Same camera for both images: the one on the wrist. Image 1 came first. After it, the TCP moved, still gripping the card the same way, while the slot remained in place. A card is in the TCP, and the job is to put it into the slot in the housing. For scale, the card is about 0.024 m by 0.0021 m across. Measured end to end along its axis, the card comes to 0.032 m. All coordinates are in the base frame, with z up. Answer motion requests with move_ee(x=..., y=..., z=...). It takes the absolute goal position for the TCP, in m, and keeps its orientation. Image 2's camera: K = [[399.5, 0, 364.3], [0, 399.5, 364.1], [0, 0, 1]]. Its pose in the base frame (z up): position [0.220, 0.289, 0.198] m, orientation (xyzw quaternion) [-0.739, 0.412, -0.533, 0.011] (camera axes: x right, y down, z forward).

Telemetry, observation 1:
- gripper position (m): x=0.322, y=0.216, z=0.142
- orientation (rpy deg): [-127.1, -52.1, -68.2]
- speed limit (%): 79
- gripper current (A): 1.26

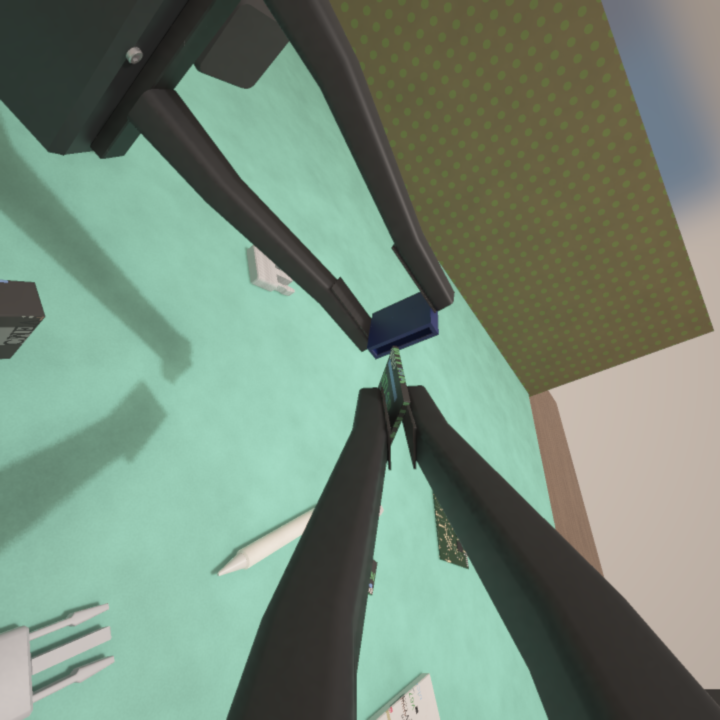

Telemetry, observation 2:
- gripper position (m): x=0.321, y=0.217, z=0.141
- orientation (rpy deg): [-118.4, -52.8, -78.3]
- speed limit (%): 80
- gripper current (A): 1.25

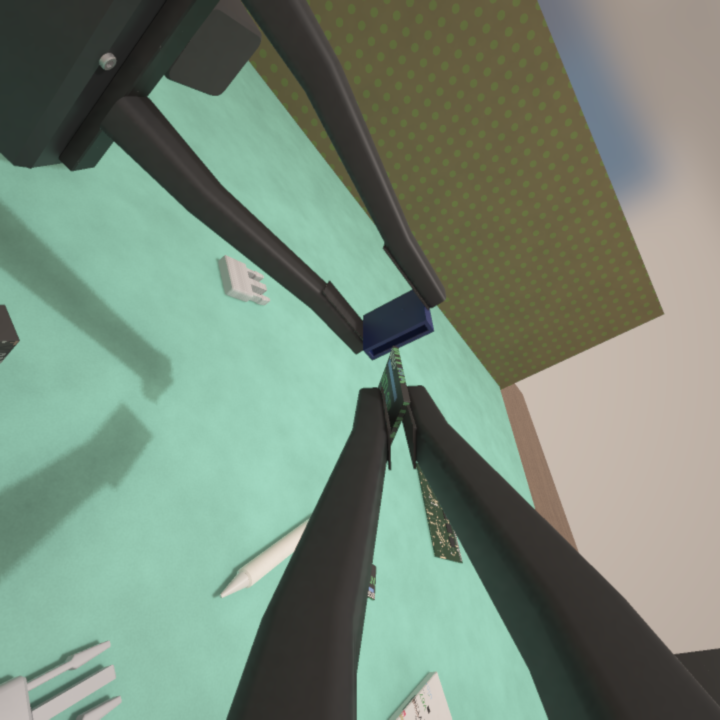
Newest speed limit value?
80%
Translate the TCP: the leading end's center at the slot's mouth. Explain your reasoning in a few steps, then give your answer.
Now at x=0.321, y=0.217, z=0.141
Move by x=0.014, y=0.002, z=0.006
x: 0.321 + 0.014 = 0.335
y: 0.217 + 0.002 = 0.219
z: 0.141 + 0.006 = 0.147
Final answer: move_ee(x=0.335, y=0.219, z=0.147)
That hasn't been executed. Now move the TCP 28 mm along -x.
move_ee(x=0.293, y=0.217, z=0.141)
